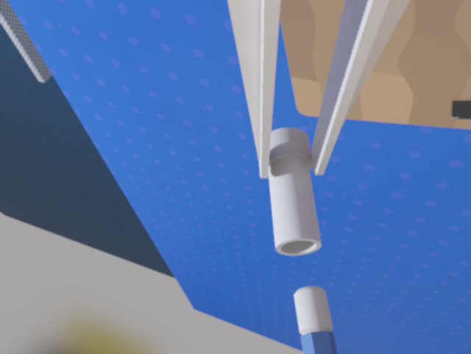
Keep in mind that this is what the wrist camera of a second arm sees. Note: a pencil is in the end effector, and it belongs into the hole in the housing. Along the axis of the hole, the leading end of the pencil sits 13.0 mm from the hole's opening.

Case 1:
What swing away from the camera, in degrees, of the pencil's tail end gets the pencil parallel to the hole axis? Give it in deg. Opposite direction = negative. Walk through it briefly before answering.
Leading end at (309, 290)
10 mm back along its center line: (315, 325)
If it were straight, that would be at (313, 325)
The difference has a component of 0.1 px nearer to the camera
At about 0.66 px/mm, that's 0.1 / 0.66 = 0.2 mm
Its tail end leans asin(0.2 / 10) = 1° that way, so its leading end points further from the camera
Final answer: 1
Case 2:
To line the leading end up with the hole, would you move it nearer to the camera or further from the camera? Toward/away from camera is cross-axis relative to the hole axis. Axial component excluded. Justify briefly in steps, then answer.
Leading end at (309, 290), hole at (298, 247)
Gap along the axis ≈ 13.0 mm
Pushed straight in, it lands at (303, 248)
Its miss has a component of 1.5 px further from the camera
Scale that way ≈ 1.14 px/mm
Offset = 1.5 / 1.14 = 1.3 mm
Final answer: Nearer
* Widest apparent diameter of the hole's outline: 36 px
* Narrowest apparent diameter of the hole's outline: 13 px
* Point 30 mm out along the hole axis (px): (311, 352)
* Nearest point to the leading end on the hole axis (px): (303, 289)
